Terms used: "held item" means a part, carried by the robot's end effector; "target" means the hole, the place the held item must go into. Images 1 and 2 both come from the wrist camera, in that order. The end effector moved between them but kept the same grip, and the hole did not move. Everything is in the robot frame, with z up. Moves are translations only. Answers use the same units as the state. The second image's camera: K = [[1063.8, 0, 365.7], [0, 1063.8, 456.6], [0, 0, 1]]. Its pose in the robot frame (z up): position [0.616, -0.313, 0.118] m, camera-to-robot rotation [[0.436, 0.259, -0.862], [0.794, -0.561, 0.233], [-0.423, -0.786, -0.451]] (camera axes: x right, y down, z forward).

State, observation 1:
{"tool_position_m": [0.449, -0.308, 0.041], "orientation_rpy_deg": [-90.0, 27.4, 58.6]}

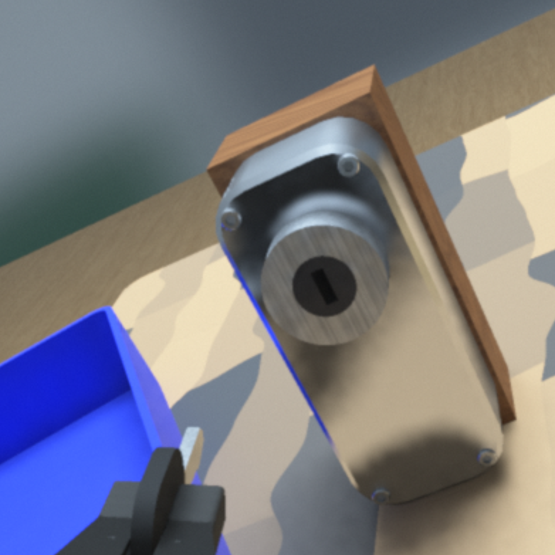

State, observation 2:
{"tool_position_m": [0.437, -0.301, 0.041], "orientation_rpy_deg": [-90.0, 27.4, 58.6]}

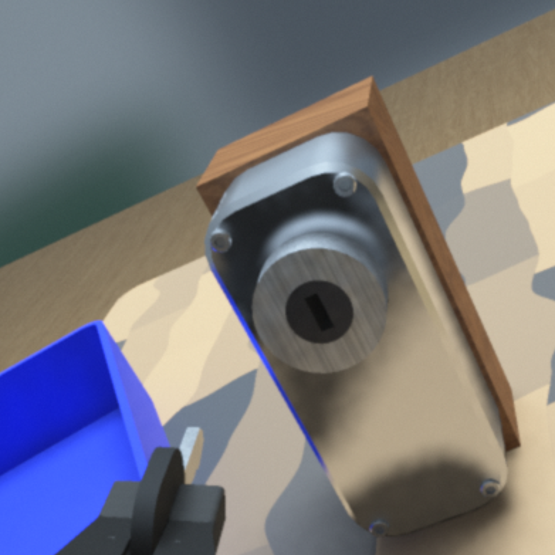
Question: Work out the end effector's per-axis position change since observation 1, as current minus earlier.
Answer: [-0.012, 0.007, 0.000]
